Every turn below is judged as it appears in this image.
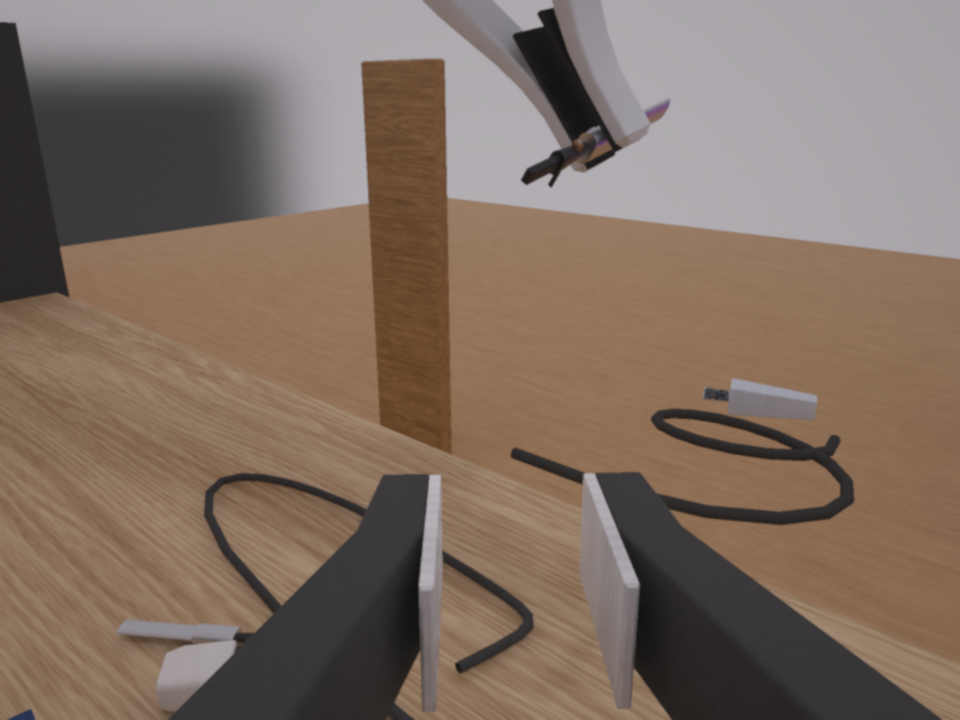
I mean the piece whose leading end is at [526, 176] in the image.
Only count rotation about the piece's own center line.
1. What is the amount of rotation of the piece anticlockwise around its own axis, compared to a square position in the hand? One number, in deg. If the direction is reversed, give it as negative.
23.2
